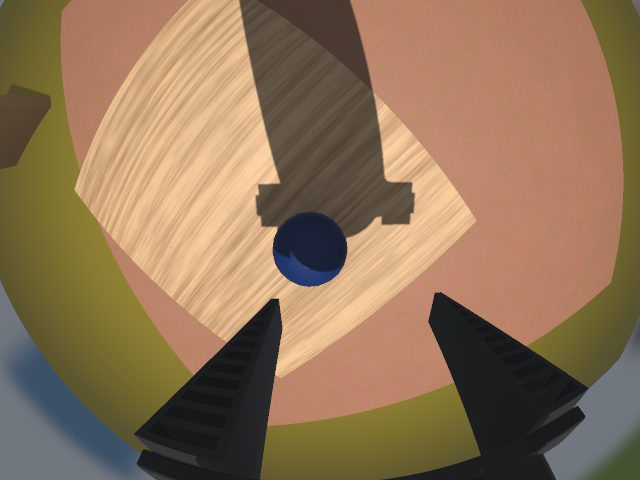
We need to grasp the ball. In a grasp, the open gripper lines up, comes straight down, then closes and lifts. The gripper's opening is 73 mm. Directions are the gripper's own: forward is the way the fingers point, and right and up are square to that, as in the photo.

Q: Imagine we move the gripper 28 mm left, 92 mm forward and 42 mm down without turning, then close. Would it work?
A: No

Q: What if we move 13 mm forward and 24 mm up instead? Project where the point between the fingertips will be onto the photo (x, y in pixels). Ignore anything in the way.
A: [357, 254]

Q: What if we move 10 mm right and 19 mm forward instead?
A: [372, 291]

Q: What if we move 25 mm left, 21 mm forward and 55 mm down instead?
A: [312, 361]

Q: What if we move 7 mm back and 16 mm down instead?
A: [358, 346]

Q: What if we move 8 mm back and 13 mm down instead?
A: [359, 343]

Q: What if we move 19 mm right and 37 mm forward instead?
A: [381, 275]

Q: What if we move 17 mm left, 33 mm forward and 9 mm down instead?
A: [323, 292]

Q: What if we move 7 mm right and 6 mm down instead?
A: [372, 322]
